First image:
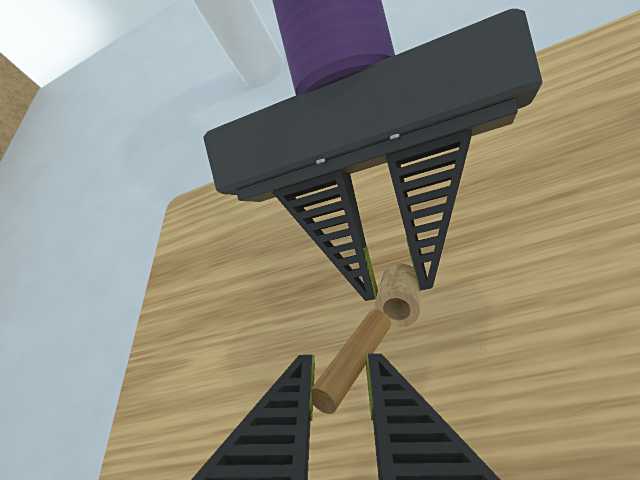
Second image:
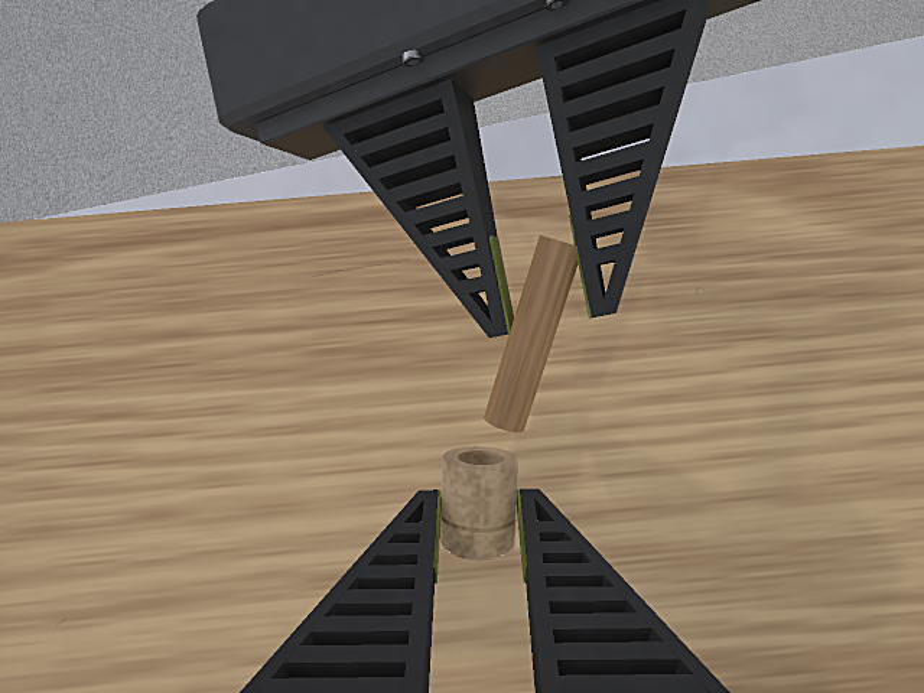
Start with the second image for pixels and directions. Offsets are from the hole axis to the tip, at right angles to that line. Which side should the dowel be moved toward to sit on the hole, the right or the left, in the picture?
left

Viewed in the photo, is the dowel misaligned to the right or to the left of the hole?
Right

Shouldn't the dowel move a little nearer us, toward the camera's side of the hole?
No

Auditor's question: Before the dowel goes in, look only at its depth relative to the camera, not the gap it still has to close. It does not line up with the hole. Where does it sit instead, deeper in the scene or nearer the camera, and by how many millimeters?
Nearer the camera, 2.7 mm

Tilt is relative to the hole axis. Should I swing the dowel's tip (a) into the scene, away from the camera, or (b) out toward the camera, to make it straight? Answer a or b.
b

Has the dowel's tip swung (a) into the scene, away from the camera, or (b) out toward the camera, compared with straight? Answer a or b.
a

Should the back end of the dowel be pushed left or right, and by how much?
Left, 14°

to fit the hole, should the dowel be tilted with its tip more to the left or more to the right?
right
